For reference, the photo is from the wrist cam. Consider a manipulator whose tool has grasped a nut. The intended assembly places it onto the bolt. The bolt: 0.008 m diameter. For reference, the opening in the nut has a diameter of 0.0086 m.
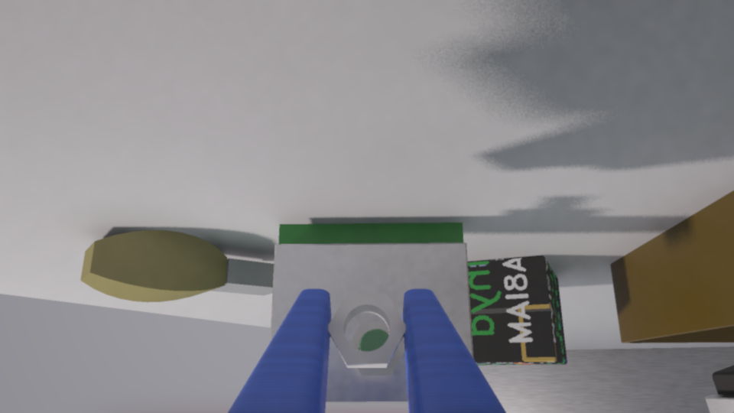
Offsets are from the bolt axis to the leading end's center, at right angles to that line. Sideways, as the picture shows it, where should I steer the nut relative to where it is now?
Further right

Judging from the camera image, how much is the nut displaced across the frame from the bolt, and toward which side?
1.7 mm toward the left

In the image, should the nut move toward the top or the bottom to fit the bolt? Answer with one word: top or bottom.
bottom

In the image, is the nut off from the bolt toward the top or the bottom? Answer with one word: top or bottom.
top

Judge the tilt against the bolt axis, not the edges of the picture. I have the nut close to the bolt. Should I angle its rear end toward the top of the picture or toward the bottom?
Bottom

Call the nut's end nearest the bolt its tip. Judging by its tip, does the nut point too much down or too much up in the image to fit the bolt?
down
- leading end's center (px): (367, 334)
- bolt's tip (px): (376, 346)
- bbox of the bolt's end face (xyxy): [359, 329, 392, 363]
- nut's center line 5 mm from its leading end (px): (367, 329)
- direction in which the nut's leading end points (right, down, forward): [0.00, 0.40, 0.92]

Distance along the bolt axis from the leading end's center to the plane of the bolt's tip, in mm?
Unclear from nearly end-on: probably 13 to 26 mm. A look from the side would help.
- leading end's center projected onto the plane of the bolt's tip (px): (368, 340)
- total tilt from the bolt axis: 6°
